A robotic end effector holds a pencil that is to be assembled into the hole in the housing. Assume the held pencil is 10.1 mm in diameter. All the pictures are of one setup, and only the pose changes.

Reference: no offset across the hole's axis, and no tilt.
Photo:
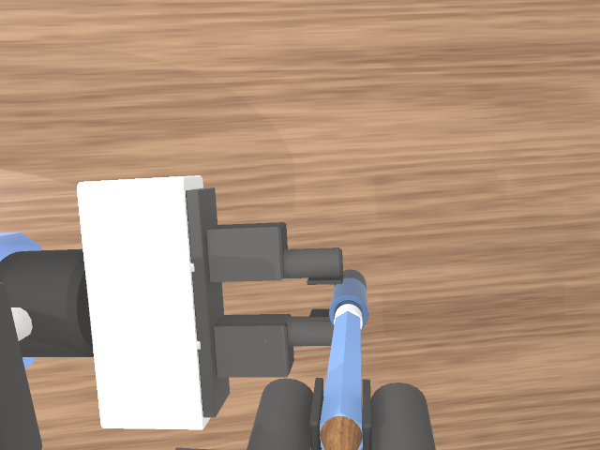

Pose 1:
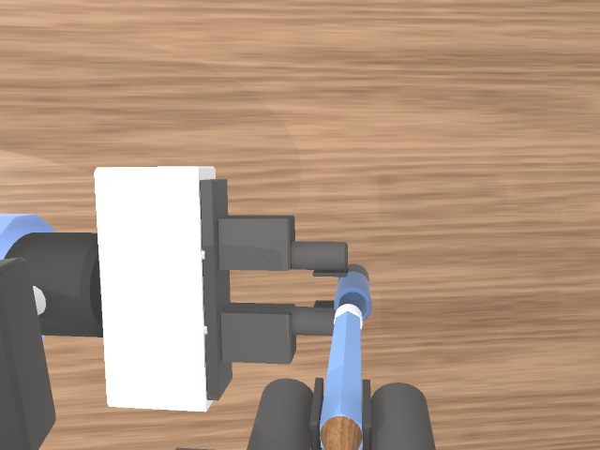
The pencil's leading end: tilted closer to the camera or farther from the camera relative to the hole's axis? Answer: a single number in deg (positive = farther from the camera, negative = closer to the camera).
0
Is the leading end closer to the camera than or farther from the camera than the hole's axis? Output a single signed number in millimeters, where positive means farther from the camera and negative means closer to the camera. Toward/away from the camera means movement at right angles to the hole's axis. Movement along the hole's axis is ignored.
1.2
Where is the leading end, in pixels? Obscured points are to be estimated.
[348, 316]
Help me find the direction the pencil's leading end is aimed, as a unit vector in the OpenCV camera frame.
[0.11, -0.11, 0.99]

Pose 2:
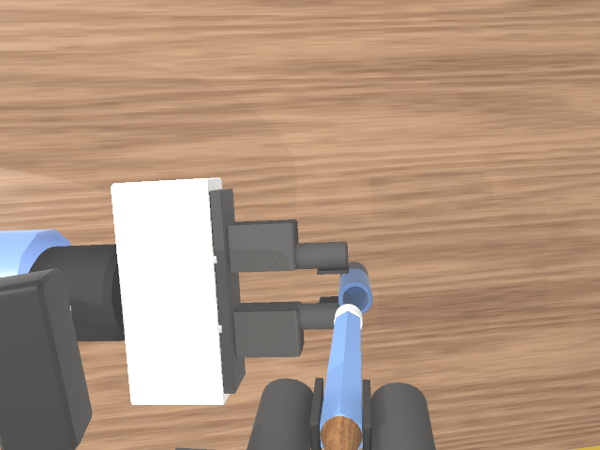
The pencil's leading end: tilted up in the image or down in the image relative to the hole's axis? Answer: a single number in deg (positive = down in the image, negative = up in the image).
0
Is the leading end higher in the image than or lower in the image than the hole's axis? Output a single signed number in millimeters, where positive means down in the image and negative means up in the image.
-1.3
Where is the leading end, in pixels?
[348, 316]
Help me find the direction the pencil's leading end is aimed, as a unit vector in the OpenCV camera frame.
[0.11, -0.11, 0.99]

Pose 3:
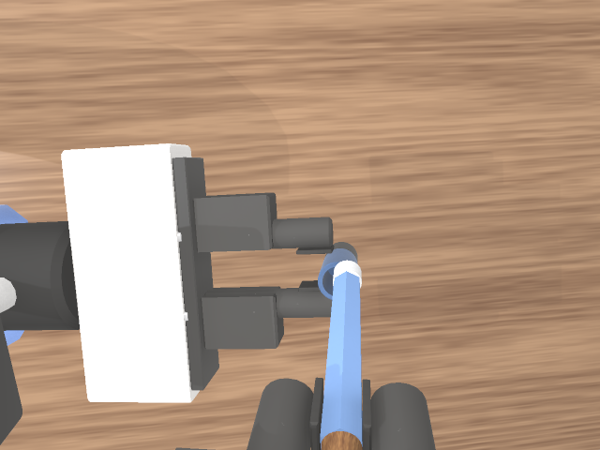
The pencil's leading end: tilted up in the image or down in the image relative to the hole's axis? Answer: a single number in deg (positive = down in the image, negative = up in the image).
-14
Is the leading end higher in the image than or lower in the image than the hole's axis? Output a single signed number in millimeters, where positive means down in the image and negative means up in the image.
-4.1
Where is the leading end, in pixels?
[347, 271]
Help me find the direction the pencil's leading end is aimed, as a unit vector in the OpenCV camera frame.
[0.10, -0.35, 0.93]

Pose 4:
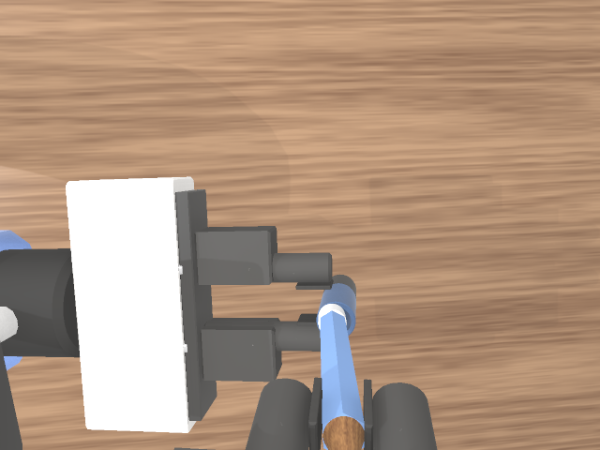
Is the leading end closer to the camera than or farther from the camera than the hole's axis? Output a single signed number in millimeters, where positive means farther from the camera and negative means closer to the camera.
-1.8
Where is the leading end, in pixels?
[331, 315]
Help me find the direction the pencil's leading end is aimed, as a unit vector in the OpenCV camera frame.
[0.03, -0.11, 0.99]

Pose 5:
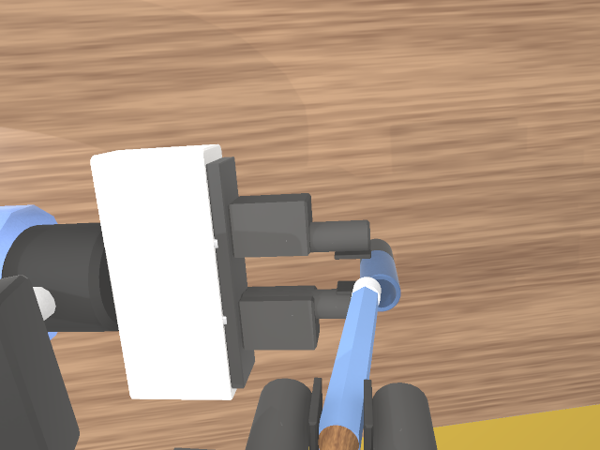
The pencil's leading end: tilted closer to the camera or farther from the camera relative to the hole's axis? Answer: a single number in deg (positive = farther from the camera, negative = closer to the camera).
-1
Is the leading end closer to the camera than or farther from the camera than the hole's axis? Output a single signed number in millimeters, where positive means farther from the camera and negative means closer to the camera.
-2.4
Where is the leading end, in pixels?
[367, 288]
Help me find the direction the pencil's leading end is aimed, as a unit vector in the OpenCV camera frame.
[0.20, -0.26, 0.94]

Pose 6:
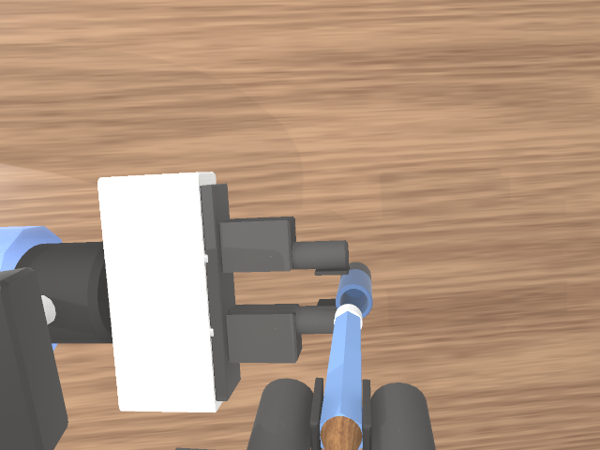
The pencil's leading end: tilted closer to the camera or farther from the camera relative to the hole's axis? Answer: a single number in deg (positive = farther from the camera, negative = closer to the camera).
0
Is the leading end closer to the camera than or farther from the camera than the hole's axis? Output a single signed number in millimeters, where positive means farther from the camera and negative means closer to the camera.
1.7
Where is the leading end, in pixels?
[348, 316]
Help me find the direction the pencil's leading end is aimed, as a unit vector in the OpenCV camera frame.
[0.11, -0.11, 0.99]

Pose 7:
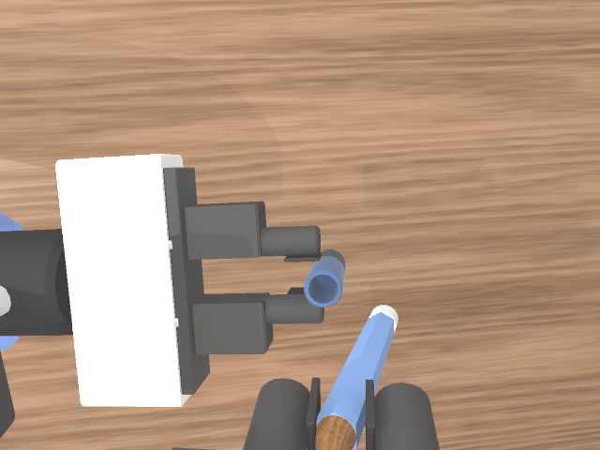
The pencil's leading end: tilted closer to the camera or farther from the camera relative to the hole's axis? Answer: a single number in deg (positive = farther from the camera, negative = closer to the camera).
0
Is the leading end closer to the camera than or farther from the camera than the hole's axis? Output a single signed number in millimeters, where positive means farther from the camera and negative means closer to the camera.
8.5
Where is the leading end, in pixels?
[384, 317]
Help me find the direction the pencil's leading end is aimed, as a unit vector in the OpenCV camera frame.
[0.28, -0.11, 0.95]
